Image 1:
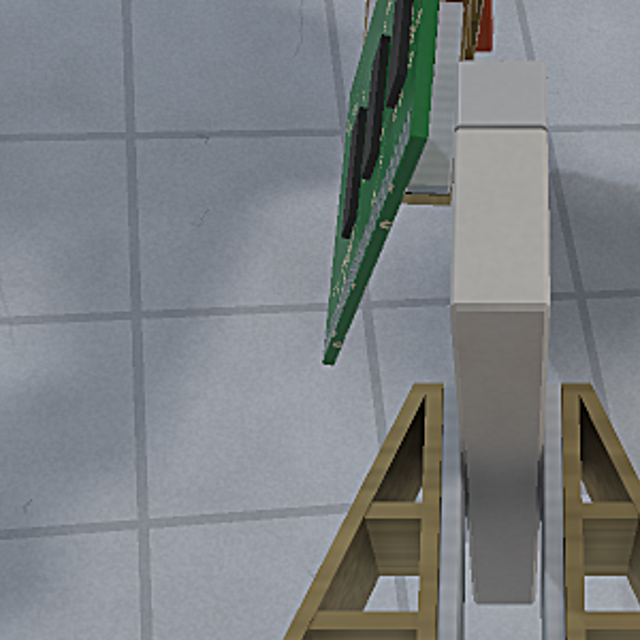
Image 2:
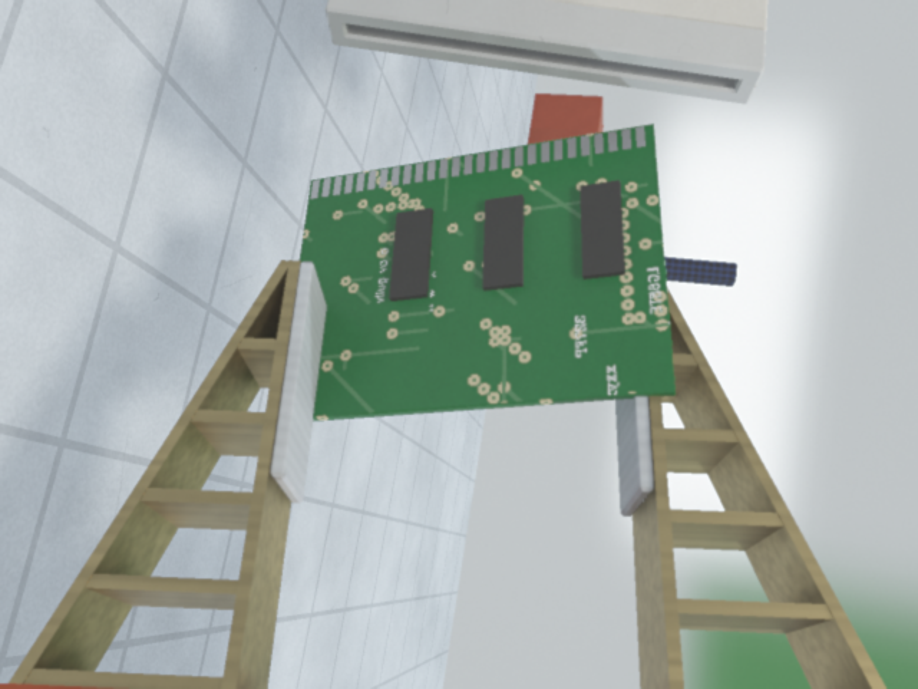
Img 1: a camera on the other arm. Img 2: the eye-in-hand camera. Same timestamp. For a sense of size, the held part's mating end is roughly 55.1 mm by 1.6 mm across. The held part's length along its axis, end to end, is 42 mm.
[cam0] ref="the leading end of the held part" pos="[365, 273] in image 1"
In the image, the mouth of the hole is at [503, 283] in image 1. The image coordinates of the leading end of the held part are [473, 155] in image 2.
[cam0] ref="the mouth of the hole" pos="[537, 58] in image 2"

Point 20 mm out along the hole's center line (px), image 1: [504, 132]
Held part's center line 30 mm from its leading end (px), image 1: [386, 44]
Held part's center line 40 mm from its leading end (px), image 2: [463, 394]
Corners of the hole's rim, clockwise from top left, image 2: [347, 25], [735, 81], [731, 90], [349, 36]
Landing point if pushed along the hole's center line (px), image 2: [480, 120]
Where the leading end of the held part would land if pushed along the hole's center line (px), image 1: [361, 325]

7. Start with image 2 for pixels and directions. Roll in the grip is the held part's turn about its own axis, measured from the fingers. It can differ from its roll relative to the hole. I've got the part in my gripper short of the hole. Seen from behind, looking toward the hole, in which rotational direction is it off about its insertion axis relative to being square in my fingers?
Counter-clockwise

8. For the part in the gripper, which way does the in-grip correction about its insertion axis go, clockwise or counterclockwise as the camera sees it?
clockwise

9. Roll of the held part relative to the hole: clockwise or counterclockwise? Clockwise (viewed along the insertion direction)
Counterclockwise

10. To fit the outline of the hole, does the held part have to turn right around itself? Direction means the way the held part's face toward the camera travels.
Yes

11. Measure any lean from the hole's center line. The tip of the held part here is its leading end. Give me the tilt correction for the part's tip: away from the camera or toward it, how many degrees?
Toward the camera, 4°

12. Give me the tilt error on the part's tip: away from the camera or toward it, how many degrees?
Away from the camera, 4°

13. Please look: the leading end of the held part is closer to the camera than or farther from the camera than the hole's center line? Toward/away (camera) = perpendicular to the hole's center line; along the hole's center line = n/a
Farther

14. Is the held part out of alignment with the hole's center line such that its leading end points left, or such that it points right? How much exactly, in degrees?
Left, 8 deg

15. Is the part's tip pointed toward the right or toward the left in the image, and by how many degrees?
Toward the left, 8°

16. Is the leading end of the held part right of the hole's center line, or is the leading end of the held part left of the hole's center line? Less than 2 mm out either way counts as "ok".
Left

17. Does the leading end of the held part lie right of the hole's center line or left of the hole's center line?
Left
